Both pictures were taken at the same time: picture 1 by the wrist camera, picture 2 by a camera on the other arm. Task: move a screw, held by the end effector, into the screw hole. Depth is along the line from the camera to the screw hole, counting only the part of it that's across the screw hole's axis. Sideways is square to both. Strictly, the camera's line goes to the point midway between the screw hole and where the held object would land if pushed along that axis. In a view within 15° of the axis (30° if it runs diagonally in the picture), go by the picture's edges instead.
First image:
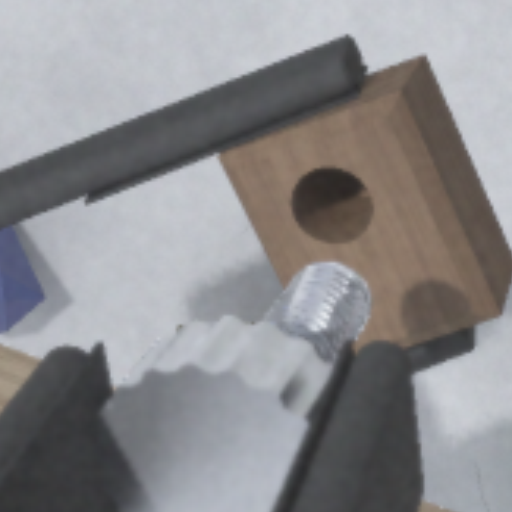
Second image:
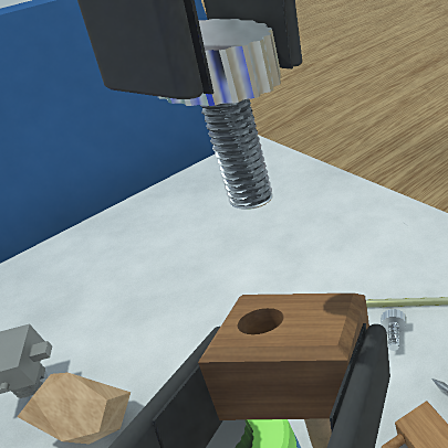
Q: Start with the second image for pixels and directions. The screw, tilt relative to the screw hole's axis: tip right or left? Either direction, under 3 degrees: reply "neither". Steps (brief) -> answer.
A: Tip at (251, 199)
20 mm back along its center line: (222, 92)
If it were straight, that would be at (224, 88)
The difference has a component of 2.8 px left
At about 6.49 px/mm, that's 2.8 / 6.49 = 0.4 mm
Its back end leans asin(0.4 / 20) = 1° that way, so its tip points right
So: neither
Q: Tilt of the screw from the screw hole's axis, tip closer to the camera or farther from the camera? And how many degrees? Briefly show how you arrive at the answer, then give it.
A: Tip at (251, 199)
20 mm back along its center line: (222, 92)
If it were straight, that would be at (224, 88)
The difference has a component of 3.1 px closer to the camera
At about 1.3 px/mm, that's 3.1 / 1.3 = 2.4 mm
Its back end leans asin(2.4 / 20) = 7° that way, so its tip points farther from the camera
So: farther, 7 degrees
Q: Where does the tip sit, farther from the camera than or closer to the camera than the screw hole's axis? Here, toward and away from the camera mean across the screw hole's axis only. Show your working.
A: The second image: tip at (251, 199), screw hole at (260, 320)
The first image: tip at (332, 297), screw hole at (332, 206)
Let g be the gap along the axis, d the offset away from the second image's camera, and s the offset to the right in the second image
s ≈ 3.9 mm
In the second image it looks 22.4 mm out along the axis: 0.83 g + 0.55 d - 0.01 s = 22.4
In the first image it looks 7.2 mm out along the axis: 0.41 g - 0.89 d + 0.17 s = 7.2
Solving: g = 24.4 mm, d = 3.9 mm
So: farther
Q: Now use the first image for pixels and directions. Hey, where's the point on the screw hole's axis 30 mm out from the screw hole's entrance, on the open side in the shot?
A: (257, 321)
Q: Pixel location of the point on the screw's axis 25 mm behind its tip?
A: (231, 443)
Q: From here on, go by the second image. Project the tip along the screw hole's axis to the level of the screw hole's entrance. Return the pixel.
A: (277, 305)
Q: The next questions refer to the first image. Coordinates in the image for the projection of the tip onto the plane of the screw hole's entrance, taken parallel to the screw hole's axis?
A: (383, 206)
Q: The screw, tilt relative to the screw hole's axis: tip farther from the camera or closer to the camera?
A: closer
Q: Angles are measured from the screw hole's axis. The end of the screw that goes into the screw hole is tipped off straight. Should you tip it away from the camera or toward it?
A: away
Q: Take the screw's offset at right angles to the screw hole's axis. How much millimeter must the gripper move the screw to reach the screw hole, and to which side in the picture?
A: 4.7 mm to the left
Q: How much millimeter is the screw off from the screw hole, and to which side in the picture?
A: 4.7 mm to the right
